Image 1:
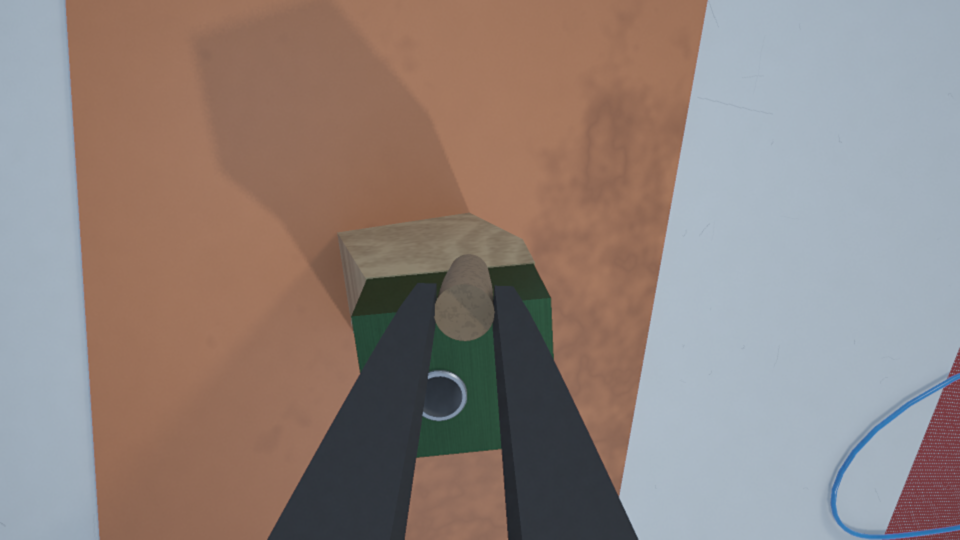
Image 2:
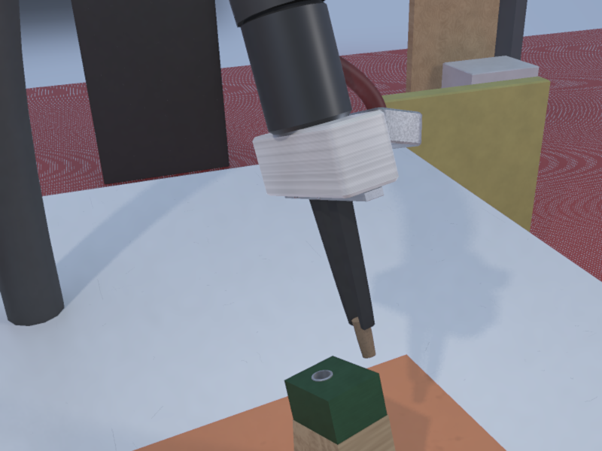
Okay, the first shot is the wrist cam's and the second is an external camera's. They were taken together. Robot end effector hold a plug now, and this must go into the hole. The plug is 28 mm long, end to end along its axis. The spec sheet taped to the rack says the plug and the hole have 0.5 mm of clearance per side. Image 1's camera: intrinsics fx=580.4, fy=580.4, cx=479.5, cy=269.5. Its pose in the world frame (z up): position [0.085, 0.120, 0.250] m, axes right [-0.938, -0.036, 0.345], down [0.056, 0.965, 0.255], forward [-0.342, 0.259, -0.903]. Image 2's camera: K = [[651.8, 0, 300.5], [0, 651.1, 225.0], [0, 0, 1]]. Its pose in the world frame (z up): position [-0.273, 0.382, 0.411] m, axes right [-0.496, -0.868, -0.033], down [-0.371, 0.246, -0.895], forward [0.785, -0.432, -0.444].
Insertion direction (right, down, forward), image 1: [-0.06, -0.29, 0.95]
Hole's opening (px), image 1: (439, 397)
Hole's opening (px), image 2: (321, 374)
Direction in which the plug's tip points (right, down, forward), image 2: [0.24, 0.96, 0.15]
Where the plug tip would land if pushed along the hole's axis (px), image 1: (468, 270)
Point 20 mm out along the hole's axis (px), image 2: (316, 349)
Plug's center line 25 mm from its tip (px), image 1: (464, 307)
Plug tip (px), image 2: (369, 355)
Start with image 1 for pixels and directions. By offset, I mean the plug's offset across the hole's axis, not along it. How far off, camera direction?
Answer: 36.4 mm too close to the camera.
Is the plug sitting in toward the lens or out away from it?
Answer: in
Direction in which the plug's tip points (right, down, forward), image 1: [0.02, -0.29, 0.96]
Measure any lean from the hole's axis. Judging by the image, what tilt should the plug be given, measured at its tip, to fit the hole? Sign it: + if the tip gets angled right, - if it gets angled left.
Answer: -4°
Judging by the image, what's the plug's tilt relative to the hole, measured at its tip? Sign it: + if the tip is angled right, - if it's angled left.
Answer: 4°
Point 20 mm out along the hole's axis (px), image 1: (438, 438)
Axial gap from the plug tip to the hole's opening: 2.4 mm
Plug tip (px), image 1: (468, 272)
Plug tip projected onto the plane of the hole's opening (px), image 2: (369, 358)
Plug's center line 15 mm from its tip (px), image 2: (364, 336)
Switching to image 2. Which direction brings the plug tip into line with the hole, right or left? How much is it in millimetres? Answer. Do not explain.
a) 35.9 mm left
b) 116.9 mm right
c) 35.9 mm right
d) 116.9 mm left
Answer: a
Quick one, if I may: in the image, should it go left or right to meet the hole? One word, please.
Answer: left
